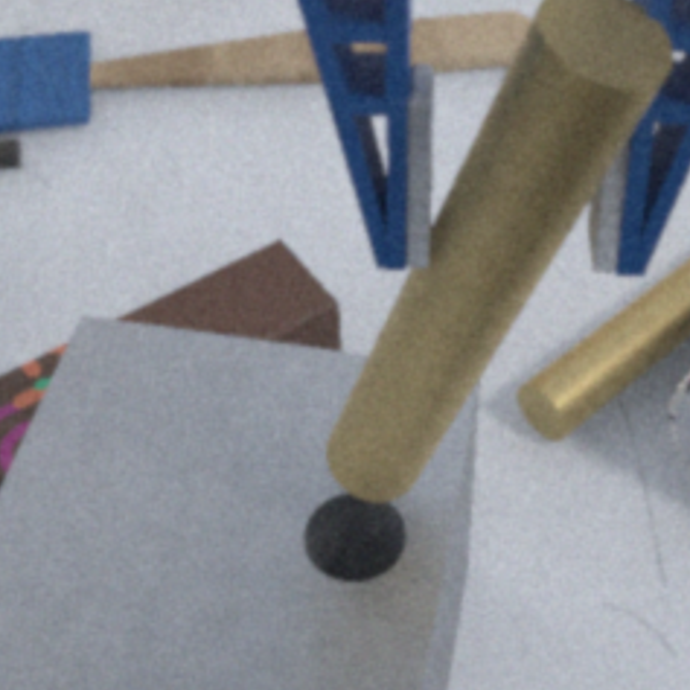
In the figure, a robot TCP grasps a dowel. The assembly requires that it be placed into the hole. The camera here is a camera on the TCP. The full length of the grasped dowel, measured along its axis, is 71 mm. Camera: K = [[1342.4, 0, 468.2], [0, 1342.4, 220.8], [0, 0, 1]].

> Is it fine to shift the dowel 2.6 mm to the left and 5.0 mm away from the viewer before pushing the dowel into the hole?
Not yet. That move goes the wrong way. Tilt the dowel's rear end 16 deg to the left and 7 deg away from the viewer, pivoting on its leading end. Move the dowel 2.6 mm to the left and 5.0 mm toward the viewer. Then slide it straight in.
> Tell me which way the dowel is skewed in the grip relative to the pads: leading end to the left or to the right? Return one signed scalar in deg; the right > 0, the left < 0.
-16
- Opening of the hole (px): (355,535)
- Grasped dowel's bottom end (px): (373,456)
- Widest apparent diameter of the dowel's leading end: 98 px
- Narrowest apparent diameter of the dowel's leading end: 84 px
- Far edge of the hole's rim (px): (353,492)
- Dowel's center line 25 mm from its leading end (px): (435,344)
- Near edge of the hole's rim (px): (356,582)
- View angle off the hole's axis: 32 deg
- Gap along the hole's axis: 9.0 mm
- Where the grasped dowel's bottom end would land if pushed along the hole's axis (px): (375,499)
